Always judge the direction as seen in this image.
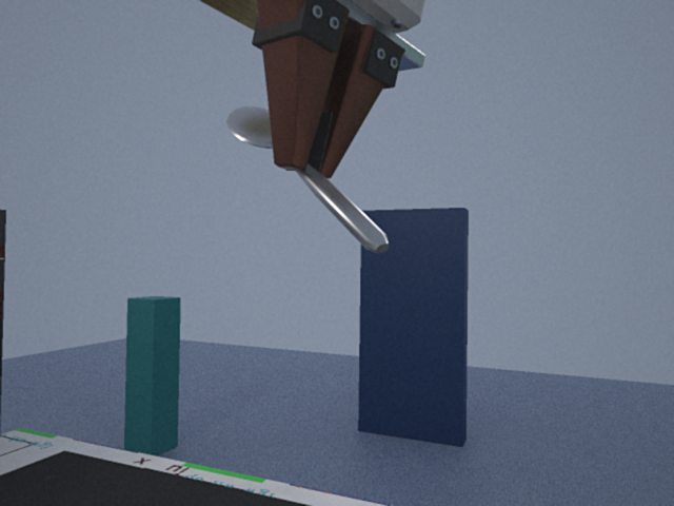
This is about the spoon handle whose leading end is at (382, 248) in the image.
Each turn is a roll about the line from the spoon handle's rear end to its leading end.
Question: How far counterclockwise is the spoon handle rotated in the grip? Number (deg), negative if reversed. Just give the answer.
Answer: 31
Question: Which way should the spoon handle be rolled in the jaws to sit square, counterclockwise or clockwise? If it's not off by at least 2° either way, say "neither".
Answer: Clockwise
